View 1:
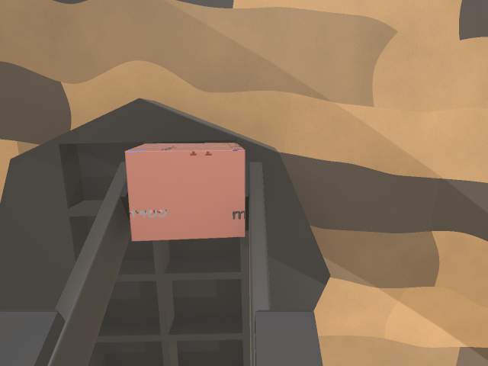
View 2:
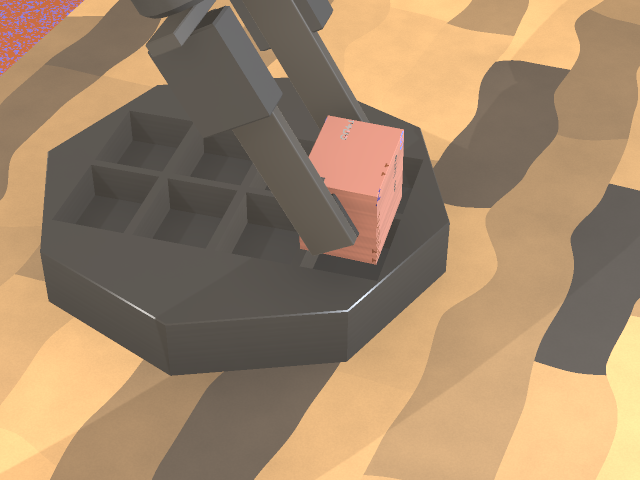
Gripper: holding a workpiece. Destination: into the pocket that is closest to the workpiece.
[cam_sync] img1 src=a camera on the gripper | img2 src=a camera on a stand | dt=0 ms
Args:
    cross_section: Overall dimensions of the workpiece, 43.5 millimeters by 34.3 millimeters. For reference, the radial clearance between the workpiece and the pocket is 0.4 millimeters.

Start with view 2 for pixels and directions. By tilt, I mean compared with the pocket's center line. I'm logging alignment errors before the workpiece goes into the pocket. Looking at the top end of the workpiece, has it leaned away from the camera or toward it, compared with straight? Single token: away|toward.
toward

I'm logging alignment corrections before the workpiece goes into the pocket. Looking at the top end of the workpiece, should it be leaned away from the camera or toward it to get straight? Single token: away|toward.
away
